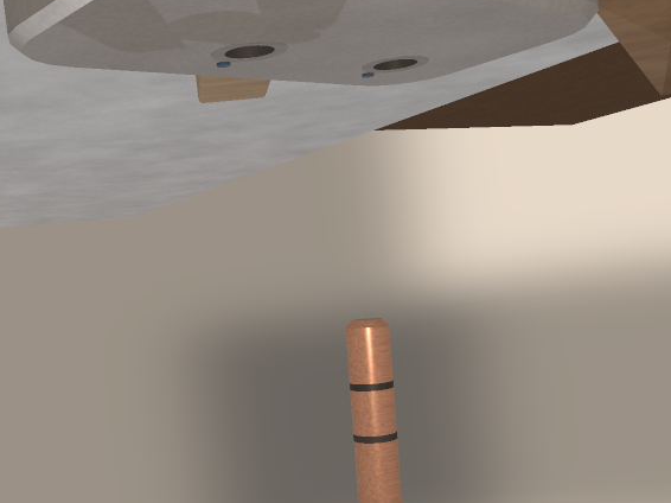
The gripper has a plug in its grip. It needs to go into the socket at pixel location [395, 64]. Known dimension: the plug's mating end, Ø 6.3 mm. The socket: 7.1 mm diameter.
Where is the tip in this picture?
(366, 319)

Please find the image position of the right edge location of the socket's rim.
(417, 61)

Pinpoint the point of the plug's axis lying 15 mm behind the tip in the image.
(374, 422)

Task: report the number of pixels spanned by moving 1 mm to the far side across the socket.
1.4

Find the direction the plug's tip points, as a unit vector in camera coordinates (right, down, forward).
[-0.08, -1.00, -0.06]

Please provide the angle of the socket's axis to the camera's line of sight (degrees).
78

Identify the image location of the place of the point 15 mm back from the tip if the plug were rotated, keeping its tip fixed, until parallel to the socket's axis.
(378, 422)

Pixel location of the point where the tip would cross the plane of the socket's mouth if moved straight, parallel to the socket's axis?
(336, 47)

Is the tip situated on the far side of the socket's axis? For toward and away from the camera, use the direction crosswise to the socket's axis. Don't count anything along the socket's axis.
no

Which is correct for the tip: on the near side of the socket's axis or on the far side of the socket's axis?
near side

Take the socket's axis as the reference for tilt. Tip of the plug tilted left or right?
Right
